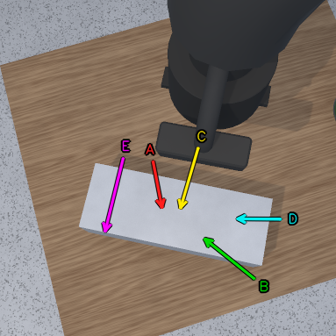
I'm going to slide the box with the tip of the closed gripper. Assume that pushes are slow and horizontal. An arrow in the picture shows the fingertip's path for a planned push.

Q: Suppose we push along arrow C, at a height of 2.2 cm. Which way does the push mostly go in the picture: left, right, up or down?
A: down

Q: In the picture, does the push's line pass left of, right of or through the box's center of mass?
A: Through it

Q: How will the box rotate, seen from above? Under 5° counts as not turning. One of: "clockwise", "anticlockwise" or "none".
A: none
